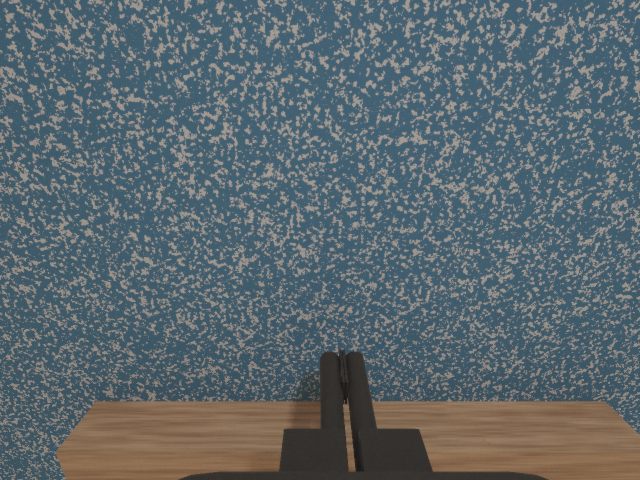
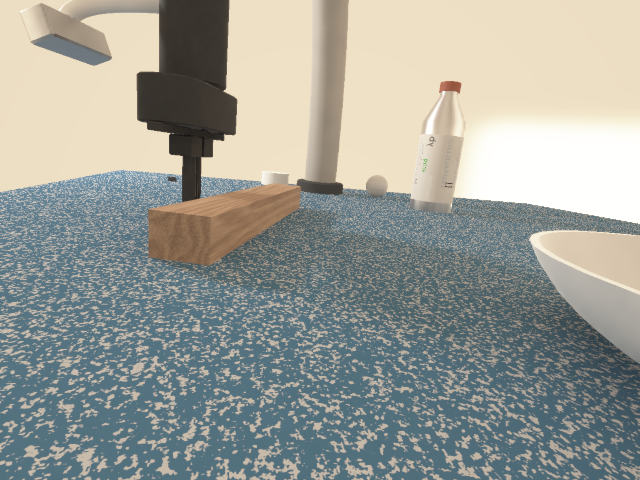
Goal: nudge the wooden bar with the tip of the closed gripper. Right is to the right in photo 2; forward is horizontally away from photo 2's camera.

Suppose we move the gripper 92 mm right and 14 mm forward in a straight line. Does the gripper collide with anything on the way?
Yes
